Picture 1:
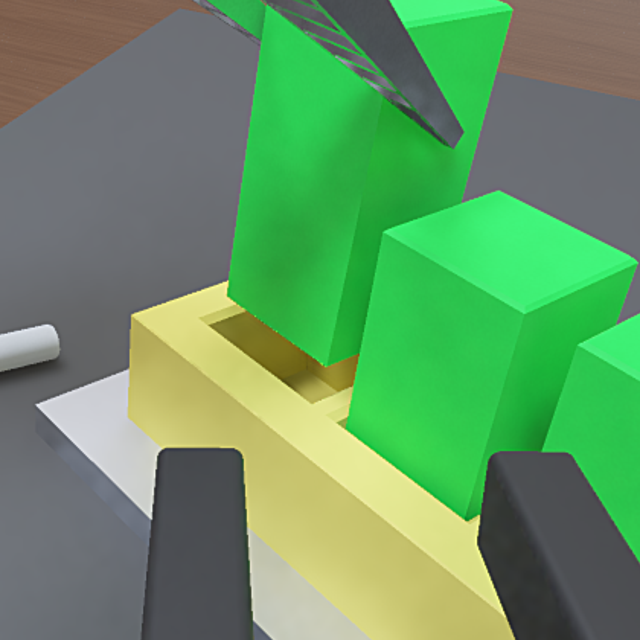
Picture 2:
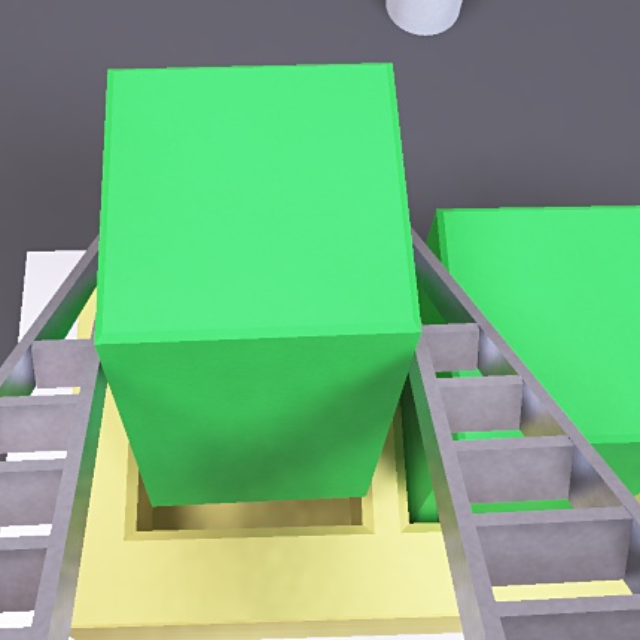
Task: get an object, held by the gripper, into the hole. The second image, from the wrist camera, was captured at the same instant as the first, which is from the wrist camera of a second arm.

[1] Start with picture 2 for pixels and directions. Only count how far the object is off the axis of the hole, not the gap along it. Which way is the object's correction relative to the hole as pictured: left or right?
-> Left
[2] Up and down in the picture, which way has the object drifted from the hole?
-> Up
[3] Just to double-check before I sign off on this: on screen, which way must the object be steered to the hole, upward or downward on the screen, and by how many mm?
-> Downward, 0.9 mm
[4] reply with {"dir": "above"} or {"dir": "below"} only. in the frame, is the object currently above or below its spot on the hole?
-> {"dir": "above"}
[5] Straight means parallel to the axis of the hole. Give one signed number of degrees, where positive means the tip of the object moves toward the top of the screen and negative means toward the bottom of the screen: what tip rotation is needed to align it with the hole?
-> 2
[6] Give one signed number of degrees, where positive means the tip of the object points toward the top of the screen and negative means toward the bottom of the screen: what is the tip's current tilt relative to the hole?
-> -2
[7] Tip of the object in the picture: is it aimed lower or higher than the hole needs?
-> lower
